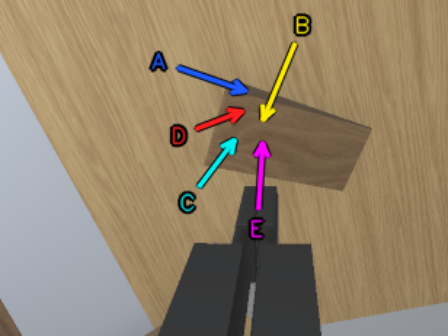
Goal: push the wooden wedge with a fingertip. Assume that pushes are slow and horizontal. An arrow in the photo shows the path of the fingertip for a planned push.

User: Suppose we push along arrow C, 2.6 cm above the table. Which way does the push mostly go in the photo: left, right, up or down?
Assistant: up

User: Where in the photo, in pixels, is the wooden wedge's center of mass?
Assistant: (271, 136)

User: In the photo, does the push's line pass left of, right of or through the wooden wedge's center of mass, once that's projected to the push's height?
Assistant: Left of it

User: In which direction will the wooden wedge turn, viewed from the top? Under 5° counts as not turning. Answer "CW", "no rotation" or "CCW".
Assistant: CW
